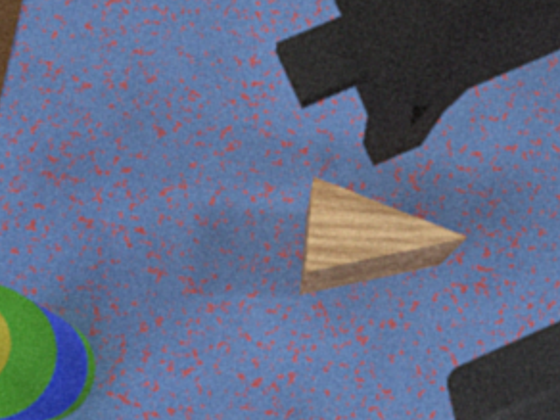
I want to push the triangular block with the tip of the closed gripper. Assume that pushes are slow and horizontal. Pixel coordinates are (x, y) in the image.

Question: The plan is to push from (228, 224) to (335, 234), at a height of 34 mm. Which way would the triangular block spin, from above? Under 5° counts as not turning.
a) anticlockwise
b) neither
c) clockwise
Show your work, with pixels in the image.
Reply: In the image, it goes mostly right.
The center of mass is at (354, 244). Projected to the push's height, it's at (358, 236).
The push's line passes through the center of mass.
Pushing right, through the center of mass, slides it with almost no turn.
Answer: b
